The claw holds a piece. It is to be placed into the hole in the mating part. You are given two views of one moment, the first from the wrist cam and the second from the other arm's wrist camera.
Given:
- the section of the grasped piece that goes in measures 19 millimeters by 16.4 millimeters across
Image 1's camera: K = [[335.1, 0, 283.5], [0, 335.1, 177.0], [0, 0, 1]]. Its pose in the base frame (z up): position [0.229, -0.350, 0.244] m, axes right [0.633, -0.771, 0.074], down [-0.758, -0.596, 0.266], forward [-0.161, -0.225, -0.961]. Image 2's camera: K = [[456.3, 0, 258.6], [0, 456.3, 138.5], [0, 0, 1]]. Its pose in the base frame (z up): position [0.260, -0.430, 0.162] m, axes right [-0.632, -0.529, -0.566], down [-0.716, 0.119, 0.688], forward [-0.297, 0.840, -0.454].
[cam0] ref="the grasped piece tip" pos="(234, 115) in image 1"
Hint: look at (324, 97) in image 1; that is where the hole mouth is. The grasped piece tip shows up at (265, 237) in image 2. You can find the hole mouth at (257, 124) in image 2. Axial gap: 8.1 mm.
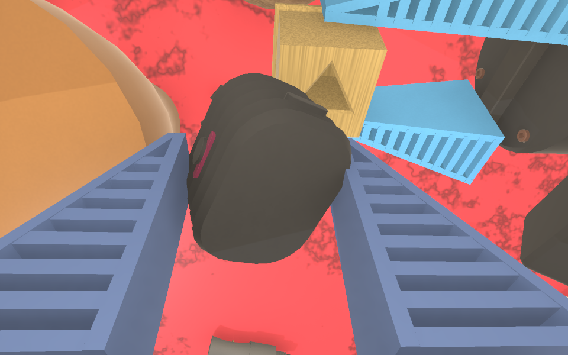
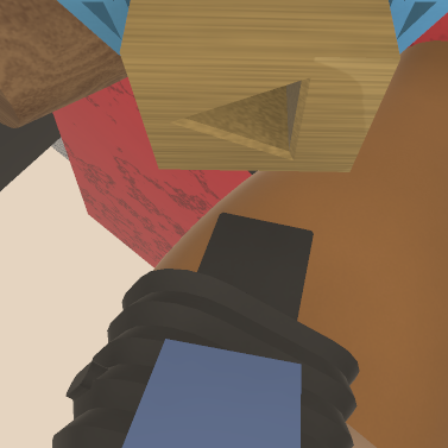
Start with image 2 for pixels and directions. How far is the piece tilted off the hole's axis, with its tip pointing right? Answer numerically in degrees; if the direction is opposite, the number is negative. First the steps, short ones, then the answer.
Tip at (265, 237)
20 mm back along its center line: (240, 329)
If it were straight, that would be at (266, 342)
The difference has a component of 26.3 px left
At about 5.6 px/mm, that's 26.3 / 5.6 = 4.7 mm
Its tail end leans asin(4.7 / 20) = 14° that way, so its tip points right
Answer: 14

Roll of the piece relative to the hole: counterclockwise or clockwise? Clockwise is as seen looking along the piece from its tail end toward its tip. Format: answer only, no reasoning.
clockwise

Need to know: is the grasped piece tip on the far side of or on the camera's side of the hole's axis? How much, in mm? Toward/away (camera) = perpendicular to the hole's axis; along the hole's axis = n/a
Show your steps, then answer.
Image 2: tip at (265, 237), hole at (257, 124)
Image 1: tip at (234, 115), hole at (324, 97)
Let g be the gap along the axis, d the offset away from image 2's camera, and s the offset to the right in image 2
s ≈ 1.4 mm
In image 2 it looks 23.2 mm out along the axis: 0.84 g + 0.54 d - 0.01 s = 23.2
In image 1 it looks -29.6 mm across the axis (right is positive): -0.97 d - 0.25 s = -29.6
Solving: g = 8.3 mm, d = 30.2 mm
Answer: far side, 30.2 mm

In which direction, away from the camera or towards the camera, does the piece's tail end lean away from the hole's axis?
towards
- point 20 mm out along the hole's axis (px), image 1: (331, 137)
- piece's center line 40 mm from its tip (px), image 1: (269, 187)
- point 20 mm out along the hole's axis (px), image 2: (257, 248)
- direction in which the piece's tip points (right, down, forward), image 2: [0.24, -0.65, 0.72]
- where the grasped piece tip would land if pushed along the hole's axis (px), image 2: (265, 200)
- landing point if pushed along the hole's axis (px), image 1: (235, 100)

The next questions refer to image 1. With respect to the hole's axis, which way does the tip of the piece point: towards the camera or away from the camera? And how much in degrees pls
away, 13°

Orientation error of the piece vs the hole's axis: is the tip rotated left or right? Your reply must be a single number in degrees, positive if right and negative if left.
-17
